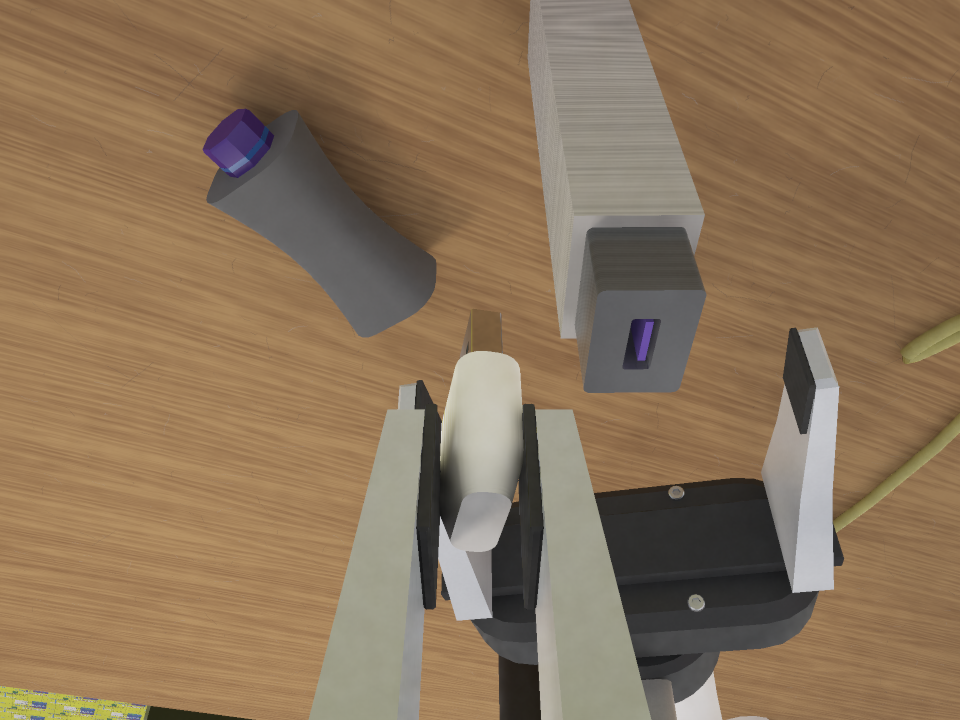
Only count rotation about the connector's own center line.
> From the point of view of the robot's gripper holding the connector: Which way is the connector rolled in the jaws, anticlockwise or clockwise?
clockwise
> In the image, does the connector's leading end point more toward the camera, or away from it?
away
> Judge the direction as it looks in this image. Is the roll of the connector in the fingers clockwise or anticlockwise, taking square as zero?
clockwise
